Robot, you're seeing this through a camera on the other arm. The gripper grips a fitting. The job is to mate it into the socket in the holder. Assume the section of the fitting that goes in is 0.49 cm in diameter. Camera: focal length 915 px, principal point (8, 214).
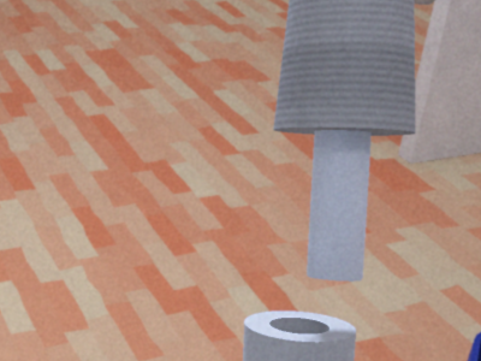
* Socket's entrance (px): (299, 325)
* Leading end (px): (334, 278)
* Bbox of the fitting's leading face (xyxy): [306, 275, 362, 281]
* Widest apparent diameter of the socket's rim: 60 px
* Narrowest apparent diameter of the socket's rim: 16 px
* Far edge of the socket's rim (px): (300, 317)
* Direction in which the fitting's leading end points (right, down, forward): [-0.04, 1.00, 0.04]
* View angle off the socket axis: 74 degrees
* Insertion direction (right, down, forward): [0.00, 0.99, 0.17]
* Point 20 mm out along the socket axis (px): (311, 115)
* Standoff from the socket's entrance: 5.0 mm
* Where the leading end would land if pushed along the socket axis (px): (331, 330)
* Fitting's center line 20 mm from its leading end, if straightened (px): (348, 59)
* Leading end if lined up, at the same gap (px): (302, 274)
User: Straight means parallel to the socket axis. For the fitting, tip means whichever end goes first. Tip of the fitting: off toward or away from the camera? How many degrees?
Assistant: Toward, 8°
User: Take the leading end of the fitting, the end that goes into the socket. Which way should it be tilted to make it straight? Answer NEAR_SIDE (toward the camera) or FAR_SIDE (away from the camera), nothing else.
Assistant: FAR_SIDE
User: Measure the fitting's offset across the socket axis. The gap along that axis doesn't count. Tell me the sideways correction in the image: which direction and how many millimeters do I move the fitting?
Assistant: Left, 2.9 mm
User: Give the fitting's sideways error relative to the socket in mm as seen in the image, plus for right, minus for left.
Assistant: +2.9 mm
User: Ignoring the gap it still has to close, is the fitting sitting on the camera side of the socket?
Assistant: Yes
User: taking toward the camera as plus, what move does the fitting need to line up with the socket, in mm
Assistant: -0.7 mm
